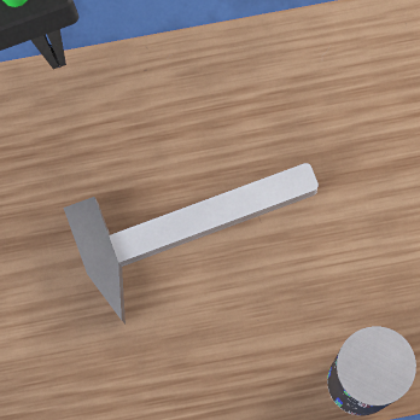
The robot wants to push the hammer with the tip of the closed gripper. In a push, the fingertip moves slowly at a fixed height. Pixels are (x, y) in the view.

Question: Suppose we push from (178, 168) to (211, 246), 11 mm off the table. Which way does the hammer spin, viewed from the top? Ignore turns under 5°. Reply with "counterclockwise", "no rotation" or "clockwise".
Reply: clockwise
